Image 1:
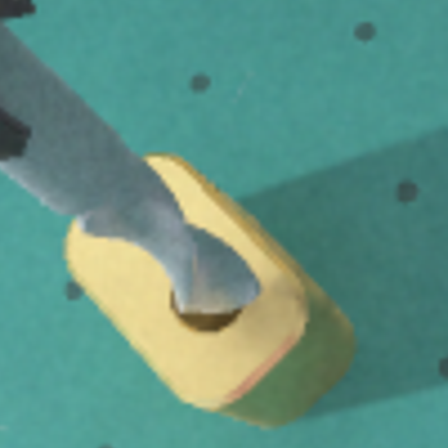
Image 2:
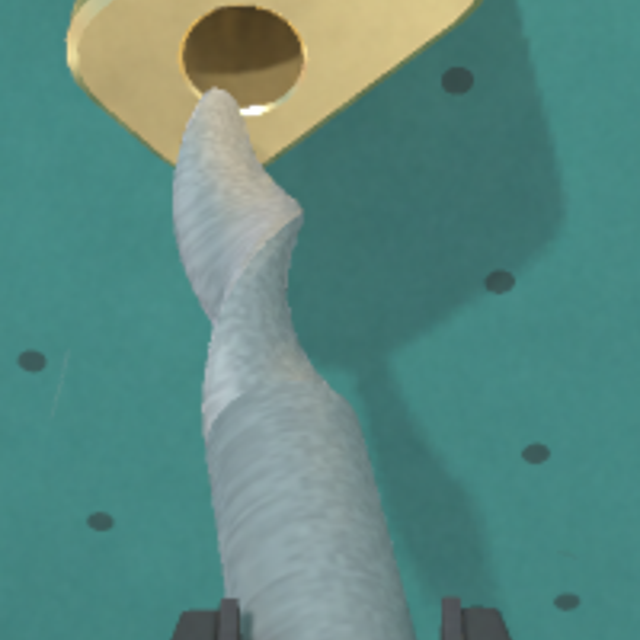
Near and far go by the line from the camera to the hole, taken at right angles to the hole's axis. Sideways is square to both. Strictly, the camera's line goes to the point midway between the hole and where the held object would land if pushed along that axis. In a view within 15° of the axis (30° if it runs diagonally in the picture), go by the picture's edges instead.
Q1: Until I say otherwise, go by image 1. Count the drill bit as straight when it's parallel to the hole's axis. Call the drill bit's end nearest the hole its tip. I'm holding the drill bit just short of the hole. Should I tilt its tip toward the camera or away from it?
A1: Away from the camera.

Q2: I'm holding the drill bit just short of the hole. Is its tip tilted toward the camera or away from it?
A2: Toward the camera.

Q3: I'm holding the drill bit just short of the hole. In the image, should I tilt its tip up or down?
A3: Up

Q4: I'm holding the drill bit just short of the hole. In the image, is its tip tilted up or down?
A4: Down

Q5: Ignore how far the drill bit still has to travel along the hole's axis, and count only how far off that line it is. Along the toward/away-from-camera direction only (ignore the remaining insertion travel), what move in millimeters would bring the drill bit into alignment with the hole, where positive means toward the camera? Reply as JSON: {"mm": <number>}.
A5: {"mm": -5.6}
